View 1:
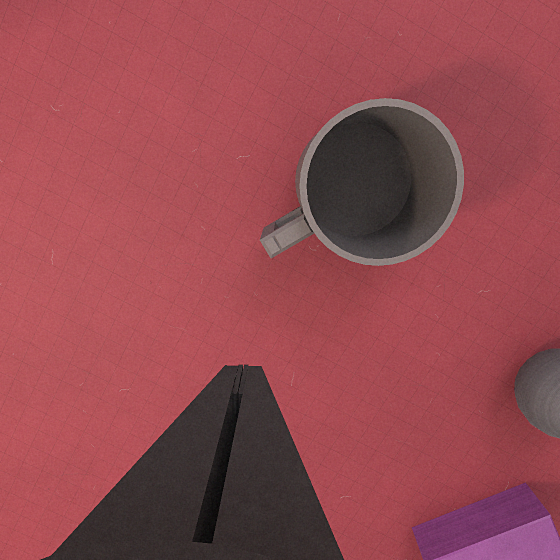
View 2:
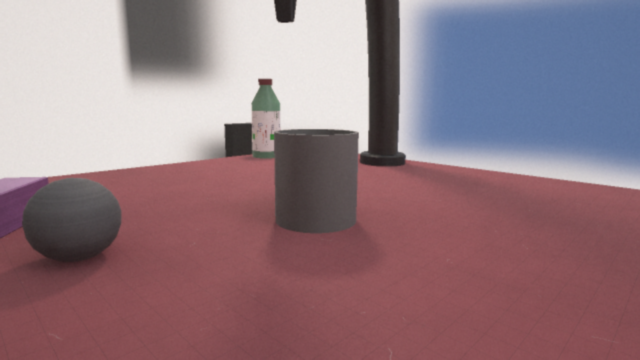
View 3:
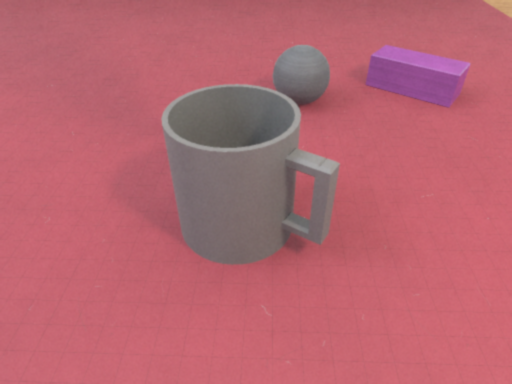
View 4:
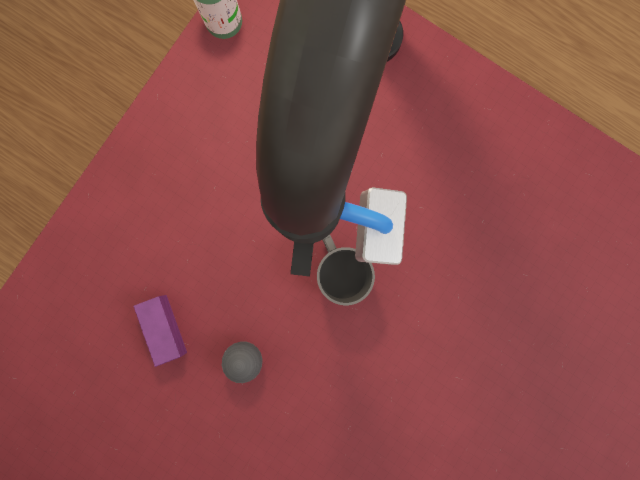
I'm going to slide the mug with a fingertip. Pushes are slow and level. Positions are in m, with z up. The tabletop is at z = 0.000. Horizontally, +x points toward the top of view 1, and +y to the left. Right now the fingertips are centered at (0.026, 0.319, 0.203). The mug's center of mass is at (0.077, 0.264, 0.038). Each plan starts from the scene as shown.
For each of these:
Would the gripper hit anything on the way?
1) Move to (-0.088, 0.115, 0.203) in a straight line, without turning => No
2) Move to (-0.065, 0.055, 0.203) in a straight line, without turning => No
